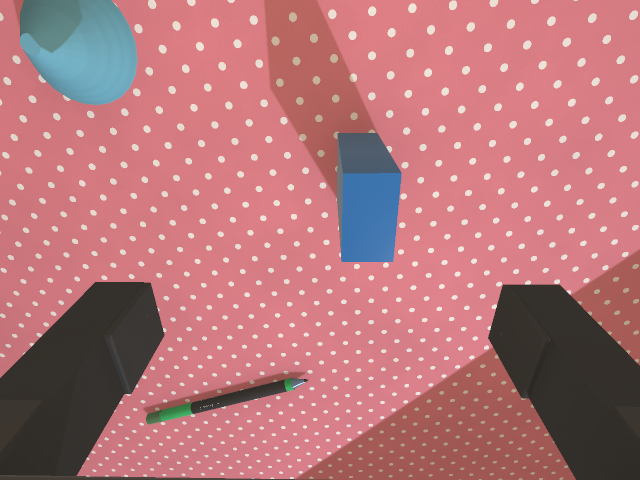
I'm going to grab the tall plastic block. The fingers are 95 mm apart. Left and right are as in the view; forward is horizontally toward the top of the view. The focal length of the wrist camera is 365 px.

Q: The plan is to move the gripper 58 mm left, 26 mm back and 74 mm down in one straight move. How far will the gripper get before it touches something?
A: About 58 mm
